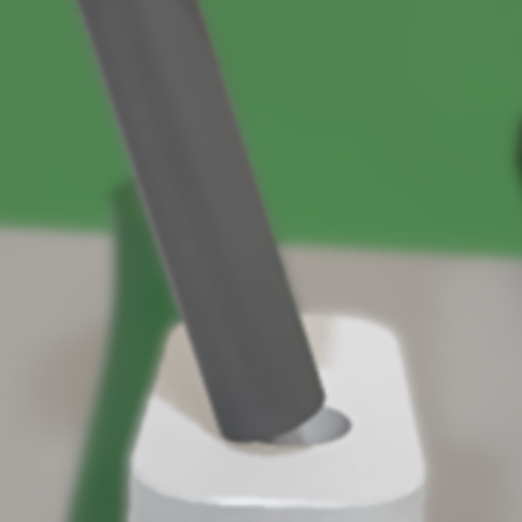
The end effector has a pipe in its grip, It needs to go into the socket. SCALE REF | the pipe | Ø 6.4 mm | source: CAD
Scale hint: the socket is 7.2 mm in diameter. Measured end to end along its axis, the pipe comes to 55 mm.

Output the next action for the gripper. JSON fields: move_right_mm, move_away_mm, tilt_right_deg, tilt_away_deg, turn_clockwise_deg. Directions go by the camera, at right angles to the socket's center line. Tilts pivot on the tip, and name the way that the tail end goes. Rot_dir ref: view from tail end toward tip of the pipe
{"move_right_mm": 1.1, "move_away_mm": 2.4, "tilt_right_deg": 19, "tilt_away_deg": 5, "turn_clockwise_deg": 0}
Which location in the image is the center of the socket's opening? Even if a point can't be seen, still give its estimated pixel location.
(290, 422)
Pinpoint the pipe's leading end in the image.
(272, 412)
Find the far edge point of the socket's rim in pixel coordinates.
(291, 400)
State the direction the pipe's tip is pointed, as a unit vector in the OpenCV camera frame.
[0.29, 0.95, 0.14]
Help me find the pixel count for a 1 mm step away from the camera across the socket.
6.4
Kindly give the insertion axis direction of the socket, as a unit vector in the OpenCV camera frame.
[-0.04, 1.00, 0.04]
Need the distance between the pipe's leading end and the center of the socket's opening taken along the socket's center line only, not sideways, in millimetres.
1.5
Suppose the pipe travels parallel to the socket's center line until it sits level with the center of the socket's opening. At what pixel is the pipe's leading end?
(271, 437)
